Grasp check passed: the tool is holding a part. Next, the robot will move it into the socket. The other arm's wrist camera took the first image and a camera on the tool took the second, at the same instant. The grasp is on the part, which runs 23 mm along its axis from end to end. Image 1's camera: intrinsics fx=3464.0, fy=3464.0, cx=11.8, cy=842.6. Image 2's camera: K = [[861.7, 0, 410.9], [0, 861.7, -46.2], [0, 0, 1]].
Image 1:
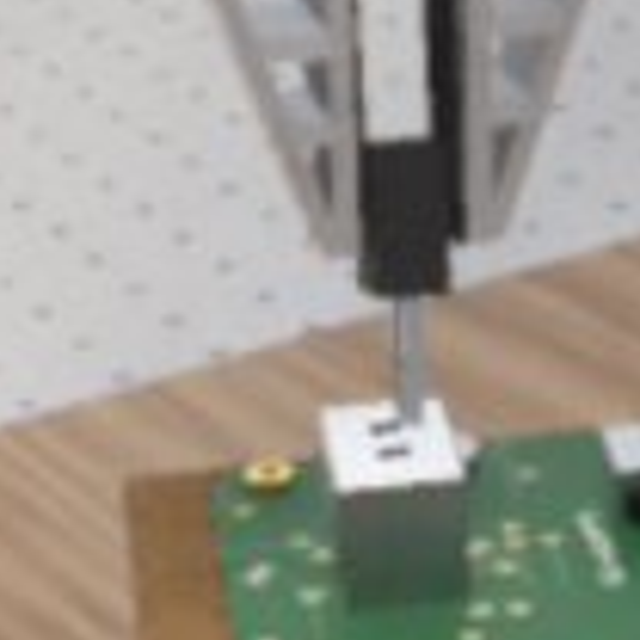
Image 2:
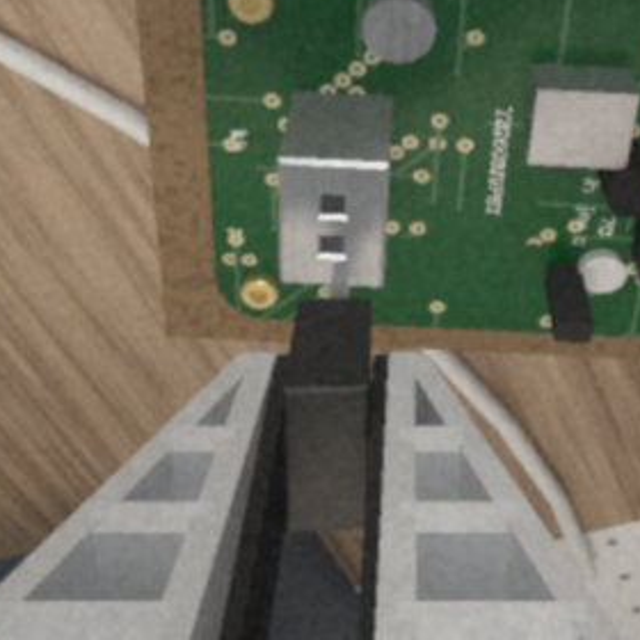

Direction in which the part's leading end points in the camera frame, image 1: [0.08, 0.97, 0.22]
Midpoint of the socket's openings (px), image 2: (332, 227)
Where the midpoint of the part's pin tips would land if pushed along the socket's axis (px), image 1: (413, 462)
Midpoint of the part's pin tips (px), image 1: (410, 424)
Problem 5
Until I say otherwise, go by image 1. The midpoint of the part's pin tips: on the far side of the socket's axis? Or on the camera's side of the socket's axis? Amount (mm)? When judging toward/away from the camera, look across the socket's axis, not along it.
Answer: Camera's side, 4.9 mm
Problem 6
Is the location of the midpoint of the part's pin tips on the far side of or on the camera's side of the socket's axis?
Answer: Camera's side
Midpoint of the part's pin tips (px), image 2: (341, 293)
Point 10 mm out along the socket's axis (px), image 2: (321, 307)
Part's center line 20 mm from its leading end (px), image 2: (329, 432)
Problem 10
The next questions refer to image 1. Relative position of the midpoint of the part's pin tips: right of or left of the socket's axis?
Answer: Right
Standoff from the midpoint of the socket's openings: 3.5 mm
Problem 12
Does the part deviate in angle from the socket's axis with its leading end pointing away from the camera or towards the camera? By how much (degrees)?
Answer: Towards, 17°
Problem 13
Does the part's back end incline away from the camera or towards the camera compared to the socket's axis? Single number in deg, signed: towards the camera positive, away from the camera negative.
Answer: -17
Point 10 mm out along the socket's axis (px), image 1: (383, 329)
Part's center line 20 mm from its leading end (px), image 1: (398, 178)
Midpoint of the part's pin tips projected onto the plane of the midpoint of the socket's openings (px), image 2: (344, 266)
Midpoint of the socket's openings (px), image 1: (390, 439)
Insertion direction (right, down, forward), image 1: [0.11, 0.86, 0.50]
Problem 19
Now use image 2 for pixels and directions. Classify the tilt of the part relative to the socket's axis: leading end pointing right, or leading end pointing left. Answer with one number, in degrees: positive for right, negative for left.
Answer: 0
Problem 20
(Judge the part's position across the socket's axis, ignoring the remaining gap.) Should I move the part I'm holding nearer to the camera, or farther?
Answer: I should move it nearer.
